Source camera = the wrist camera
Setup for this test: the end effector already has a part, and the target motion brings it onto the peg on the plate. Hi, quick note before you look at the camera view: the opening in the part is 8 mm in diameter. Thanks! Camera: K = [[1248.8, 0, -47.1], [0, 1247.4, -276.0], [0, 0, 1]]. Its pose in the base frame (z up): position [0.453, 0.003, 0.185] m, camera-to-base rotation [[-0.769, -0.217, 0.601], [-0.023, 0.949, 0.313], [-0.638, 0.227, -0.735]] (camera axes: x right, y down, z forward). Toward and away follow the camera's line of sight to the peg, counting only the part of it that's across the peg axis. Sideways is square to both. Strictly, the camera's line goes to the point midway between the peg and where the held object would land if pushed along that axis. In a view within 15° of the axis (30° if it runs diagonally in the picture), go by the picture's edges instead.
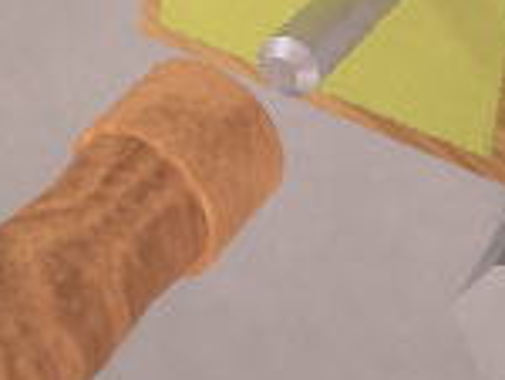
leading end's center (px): [212, 129]
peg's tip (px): [281, 73]
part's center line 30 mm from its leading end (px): [42, 302]
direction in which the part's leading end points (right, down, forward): [0.67, -0.32, 0.67]
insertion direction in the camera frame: [0.64, -0.23, 0.74]
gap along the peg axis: 1.4 cm
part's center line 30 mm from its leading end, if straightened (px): [53, 280]
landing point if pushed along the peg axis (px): [268, 74]

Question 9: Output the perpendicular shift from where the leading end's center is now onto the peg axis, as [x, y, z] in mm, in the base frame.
[-1.5, -0.8, 0.0]

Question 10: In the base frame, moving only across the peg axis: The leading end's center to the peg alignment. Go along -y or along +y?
-y

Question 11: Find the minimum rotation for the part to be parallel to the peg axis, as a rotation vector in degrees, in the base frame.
[7, -2, 0]

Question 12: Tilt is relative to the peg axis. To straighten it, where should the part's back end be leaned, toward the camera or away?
It should be leaned toward the camera.

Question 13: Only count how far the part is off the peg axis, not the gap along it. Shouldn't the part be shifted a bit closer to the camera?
Yes

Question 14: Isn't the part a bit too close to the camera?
No

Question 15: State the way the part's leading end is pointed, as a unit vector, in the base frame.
[-0.04, -0.11, -0.99]

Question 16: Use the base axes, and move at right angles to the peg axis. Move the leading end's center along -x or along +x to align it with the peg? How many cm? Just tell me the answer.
-x, 0.1 cm
